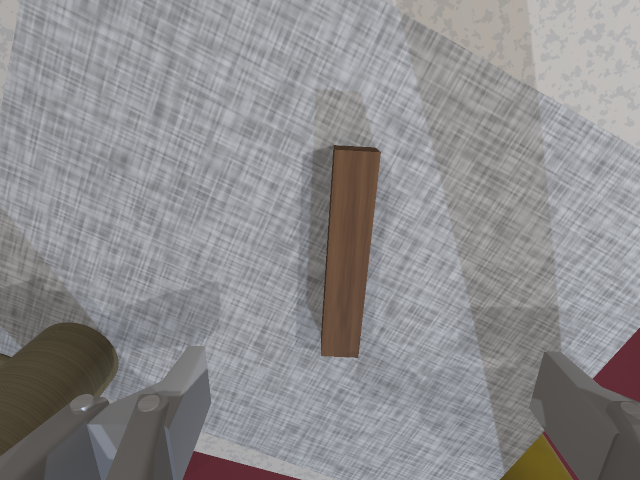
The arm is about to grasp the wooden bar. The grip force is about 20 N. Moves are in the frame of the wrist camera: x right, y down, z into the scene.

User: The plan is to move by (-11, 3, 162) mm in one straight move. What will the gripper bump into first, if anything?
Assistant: Nothing

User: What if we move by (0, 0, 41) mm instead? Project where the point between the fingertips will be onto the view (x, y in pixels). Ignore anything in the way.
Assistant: (358, 341)

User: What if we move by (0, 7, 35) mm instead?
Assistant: (360, 363)
